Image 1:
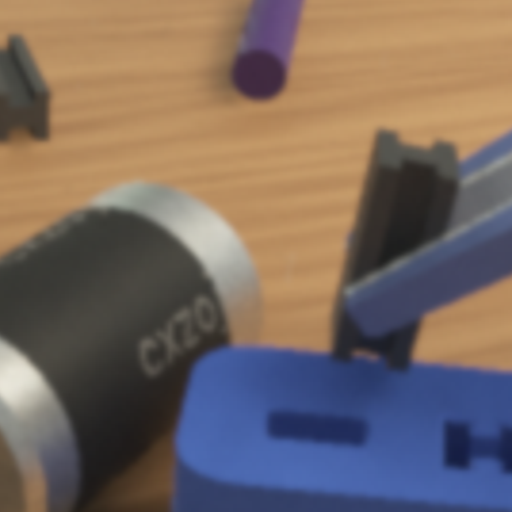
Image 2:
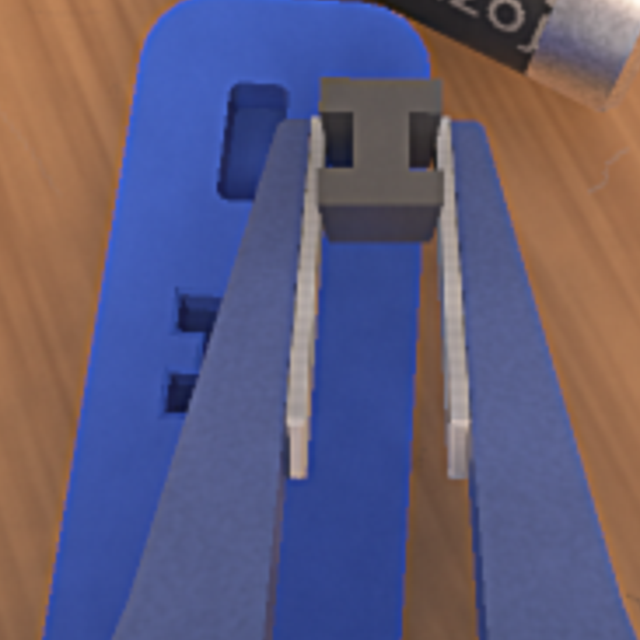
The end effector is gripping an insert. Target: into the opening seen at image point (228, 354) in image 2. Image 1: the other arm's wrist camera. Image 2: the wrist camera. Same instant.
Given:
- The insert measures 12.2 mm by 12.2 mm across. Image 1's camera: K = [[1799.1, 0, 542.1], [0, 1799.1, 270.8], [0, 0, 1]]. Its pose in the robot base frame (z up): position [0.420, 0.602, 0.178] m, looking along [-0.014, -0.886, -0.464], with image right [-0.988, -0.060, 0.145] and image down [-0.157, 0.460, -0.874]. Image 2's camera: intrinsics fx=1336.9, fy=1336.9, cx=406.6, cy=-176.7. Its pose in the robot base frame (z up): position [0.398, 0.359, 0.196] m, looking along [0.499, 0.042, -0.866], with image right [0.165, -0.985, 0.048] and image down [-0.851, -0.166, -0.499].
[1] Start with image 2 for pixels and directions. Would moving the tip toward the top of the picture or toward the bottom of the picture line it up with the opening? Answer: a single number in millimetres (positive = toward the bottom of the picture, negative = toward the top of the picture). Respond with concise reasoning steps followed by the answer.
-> Tip at [380, 190], opening at [228, 354]
Gap along the axis ≈ 5.4 mm
Pushed straight in, it lands at [378, 201]
Its miss has a component of 154.2 px toward the top of the picture
Scale that way ≈ 8.61 px/mm
Offset = 154.2 / 8.61 = 17.9 mm
Answer: 17.9

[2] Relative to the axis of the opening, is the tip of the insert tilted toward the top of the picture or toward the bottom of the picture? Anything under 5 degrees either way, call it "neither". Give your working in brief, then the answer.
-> Tip at [380, 190]
30 mm back along its center line: [380, 147]
If it were straight, that would be at [389, 112]
The difference has a component of 34.0 px toward the bottom of the picture
At about 9.77 px/mm, that's 34.0 / 9.77 = 3.5 mm
Its back end leans asin(3.5 / 30) = 7° that way, so its tip points toward the top of the picture
Answer: Up

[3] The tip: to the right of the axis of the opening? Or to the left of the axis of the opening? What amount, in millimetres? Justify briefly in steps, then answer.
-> Tip at [380, 190], opening at [228, 354]
Gap along the axis ≈ 5.4 mm
Pushed straight in, it lands at [378, 201]
Its miss has a component of 145.0 px to the right
Scale that way ≈ 8.33 px/mm
Offset = 145.0 / 8.33 = 17.4 mm
Answer: 17.4 mm right

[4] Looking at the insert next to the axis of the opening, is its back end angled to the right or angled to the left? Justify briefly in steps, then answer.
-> Tip at [380, 190]
30 mm back along its center line: [380, 147]
If it were straight, that would be at [389, 112]
The difference has a component of 8.2 px to the left
At about 9.96 px/mm, that's 8.2 / 9.96 = 0.8 mm
Its back end leans asin(0.8 / 30) = 2° that way, so its tip points to the right
Answer: Left
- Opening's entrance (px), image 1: [486, 444]
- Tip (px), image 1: [368, 345]
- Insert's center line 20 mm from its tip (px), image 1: [397, 234]
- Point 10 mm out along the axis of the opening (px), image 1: [495, 388]
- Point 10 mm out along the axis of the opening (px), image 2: [221, 340]
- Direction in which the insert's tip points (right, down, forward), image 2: [-0.02, 0.40, 0.92]
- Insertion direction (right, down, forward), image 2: [-0.05, 0.50, 0.87]
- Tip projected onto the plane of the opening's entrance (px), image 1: [365, 374]

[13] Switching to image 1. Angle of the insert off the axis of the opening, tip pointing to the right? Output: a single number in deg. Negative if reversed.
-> -7

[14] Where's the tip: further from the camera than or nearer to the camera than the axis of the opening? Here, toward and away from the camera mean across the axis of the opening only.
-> Further

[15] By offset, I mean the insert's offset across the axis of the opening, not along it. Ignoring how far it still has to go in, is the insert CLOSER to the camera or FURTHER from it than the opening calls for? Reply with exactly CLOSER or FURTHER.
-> FURTHER
